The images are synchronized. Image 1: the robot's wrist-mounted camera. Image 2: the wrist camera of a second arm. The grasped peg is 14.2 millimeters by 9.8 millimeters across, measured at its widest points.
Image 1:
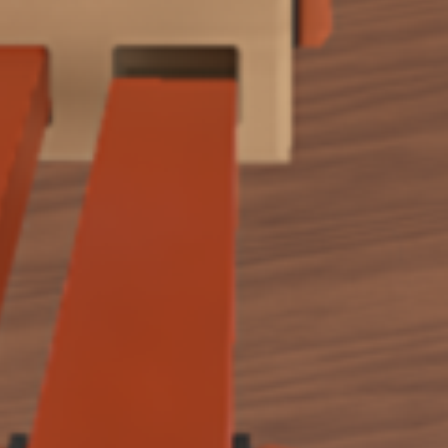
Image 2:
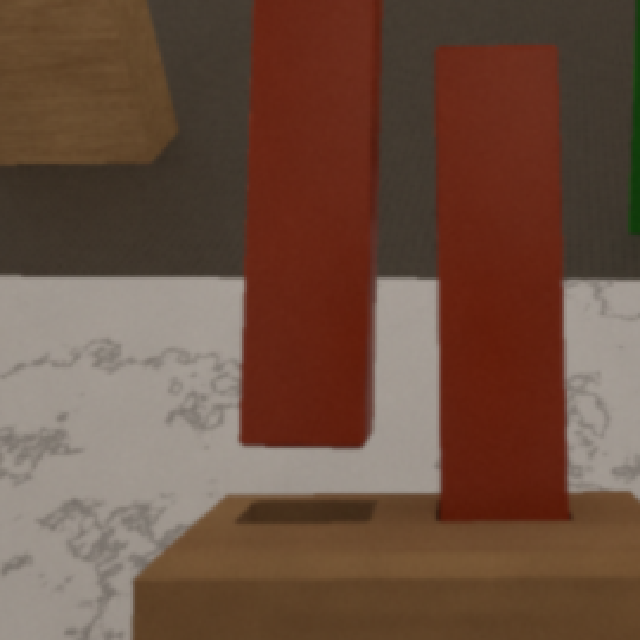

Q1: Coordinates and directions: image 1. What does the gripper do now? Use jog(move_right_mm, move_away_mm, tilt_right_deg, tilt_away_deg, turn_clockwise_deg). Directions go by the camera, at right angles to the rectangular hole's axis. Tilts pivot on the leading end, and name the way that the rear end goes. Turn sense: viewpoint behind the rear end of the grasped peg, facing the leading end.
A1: jog(0.0, 0.0, 2, 0, 0)
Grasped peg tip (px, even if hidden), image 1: (174, 117)
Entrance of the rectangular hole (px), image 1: (175, 87)
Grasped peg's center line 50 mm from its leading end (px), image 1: (141, 407)
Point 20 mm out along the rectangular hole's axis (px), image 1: (171, 169)
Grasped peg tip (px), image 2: (308, 441)
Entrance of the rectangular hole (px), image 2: (308, 511)
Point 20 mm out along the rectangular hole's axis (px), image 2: (308, 337)
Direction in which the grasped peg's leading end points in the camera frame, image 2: [-0.01, 1.00, -0.08]
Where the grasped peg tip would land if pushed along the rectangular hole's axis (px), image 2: (308, 511)
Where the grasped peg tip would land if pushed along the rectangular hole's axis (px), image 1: (176, 87)
